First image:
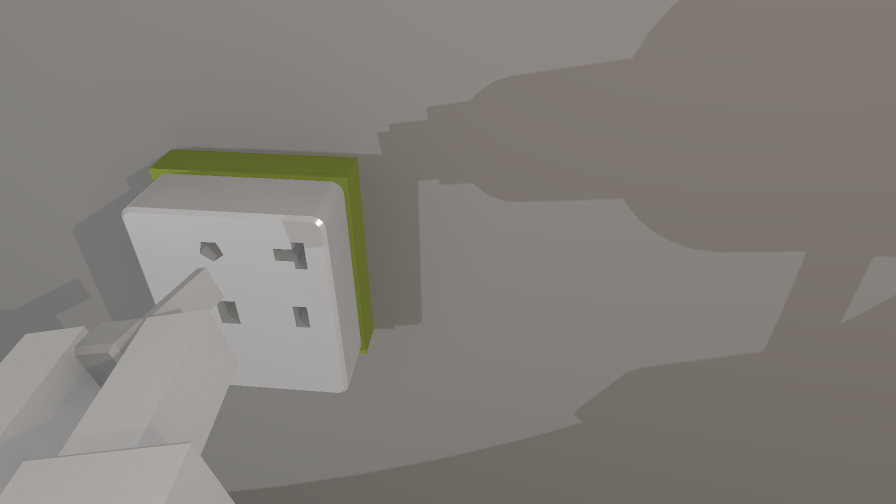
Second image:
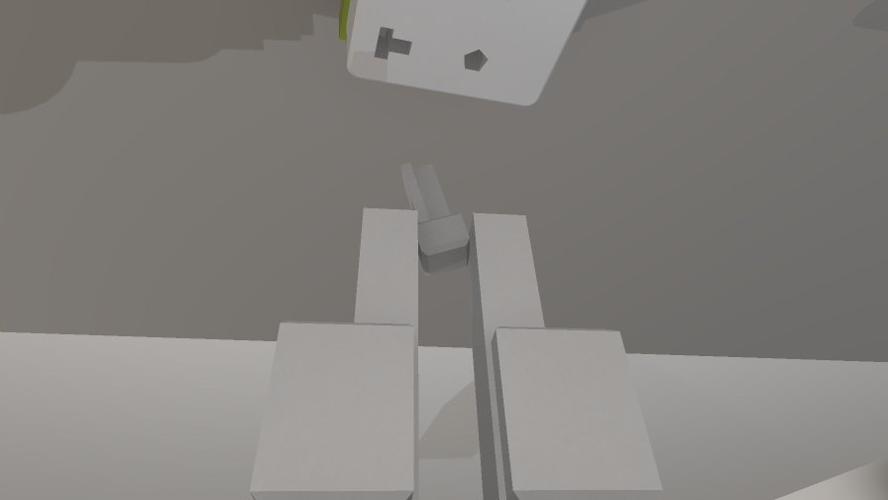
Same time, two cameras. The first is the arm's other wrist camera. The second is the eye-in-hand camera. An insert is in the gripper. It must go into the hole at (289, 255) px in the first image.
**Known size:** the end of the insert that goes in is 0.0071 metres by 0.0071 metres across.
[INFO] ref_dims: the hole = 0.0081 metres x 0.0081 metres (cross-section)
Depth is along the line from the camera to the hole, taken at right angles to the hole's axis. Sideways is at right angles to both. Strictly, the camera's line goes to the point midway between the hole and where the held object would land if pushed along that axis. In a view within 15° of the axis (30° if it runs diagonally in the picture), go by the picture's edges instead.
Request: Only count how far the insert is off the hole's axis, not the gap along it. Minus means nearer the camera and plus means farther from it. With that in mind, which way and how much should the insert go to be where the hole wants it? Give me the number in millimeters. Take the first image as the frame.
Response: +6.8 mm
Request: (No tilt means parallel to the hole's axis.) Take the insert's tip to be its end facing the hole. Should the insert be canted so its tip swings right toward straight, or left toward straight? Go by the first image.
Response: Left
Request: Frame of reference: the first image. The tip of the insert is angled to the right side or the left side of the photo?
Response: It is angled to the right side.
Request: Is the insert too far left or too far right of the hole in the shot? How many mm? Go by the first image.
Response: Left, 12.6 mm
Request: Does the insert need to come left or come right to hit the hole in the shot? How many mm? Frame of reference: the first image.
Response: Right, 12.6 mm
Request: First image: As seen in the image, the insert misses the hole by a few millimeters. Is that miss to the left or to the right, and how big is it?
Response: To the left, 12.6 mm
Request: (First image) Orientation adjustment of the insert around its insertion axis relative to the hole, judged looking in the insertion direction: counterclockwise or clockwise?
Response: clockwise
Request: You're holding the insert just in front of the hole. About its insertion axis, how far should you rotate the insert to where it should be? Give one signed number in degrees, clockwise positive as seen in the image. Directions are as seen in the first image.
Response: +19°
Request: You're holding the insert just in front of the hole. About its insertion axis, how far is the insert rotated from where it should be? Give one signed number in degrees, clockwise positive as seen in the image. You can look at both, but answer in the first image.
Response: -19°
